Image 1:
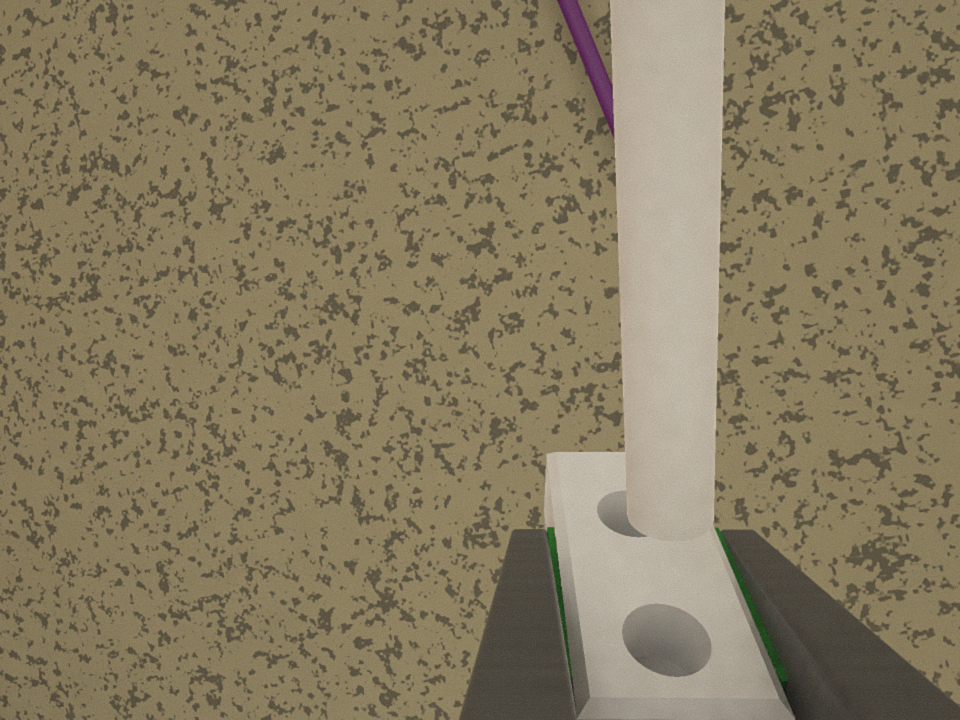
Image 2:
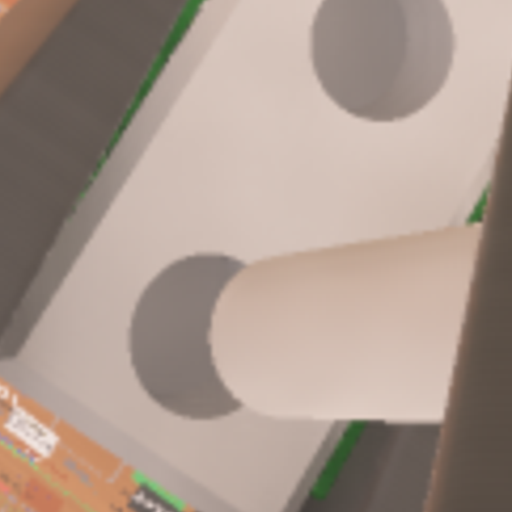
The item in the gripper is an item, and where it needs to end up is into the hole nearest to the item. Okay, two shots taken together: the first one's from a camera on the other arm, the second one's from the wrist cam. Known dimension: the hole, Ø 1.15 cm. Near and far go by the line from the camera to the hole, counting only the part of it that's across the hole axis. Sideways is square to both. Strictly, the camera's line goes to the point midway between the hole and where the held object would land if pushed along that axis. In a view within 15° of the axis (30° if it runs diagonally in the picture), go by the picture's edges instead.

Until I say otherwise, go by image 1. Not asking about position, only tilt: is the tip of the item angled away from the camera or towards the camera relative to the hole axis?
towards
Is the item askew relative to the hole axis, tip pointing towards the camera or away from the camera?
towards
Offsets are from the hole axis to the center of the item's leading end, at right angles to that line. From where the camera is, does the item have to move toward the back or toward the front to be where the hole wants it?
front
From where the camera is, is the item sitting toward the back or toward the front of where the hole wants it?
back
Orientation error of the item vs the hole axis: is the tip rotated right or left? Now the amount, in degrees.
right, 7°
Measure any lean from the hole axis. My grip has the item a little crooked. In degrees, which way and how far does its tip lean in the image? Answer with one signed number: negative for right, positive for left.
-7°
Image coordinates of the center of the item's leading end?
(669, 515)
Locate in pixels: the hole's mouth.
(666, 638)
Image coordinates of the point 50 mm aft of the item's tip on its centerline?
(666, 73)
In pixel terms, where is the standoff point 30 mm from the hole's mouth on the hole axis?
(697, 453)
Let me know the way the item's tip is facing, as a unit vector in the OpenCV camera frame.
[0.11, 0.93, 0.35]
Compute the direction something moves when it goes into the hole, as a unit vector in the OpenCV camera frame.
[0.01, 0.88, 0.47]
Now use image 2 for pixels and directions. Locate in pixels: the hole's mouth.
(206, 335)
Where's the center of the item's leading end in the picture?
(284, 335)
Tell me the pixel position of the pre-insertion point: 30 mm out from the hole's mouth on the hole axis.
(331, 404)
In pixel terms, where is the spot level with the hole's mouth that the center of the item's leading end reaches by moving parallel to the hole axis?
(209, 298)
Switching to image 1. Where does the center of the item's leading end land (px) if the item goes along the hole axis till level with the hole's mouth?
(652, 623)
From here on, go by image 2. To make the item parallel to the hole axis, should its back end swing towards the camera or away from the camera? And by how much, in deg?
away, 5°
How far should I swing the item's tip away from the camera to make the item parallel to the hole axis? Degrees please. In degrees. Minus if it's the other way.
-5
